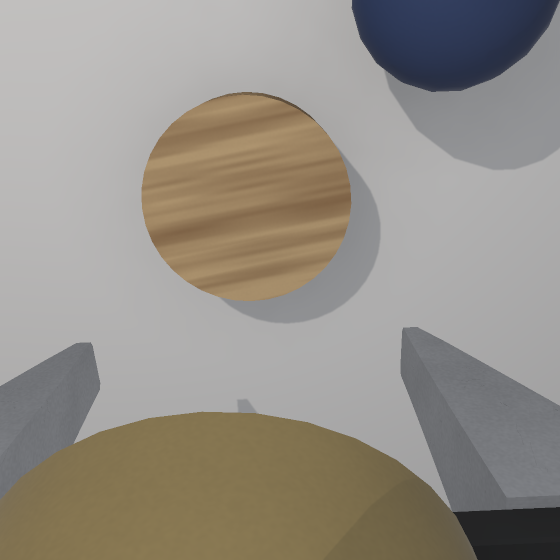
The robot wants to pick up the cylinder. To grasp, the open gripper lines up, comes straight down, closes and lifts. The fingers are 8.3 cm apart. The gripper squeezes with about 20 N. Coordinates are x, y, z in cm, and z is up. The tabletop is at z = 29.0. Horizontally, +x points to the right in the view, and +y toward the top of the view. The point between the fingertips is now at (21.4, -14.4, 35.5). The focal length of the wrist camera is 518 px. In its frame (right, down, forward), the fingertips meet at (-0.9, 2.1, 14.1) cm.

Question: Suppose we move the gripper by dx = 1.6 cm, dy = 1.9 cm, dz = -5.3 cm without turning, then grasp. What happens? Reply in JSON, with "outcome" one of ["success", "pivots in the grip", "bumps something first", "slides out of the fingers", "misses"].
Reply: {"outcome": "bumps something first"}

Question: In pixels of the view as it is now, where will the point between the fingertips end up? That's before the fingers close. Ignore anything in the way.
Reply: (297, 234)

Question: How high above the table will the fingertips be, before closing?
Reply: 1.2 cm

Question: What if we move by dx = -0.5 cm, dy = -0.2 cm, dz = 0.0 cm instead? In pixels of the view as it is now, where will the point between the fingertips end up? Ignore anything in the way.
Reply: (230, 364)

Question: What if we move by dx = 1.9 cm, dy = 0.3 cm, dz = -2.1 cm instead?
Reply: (314, 314)
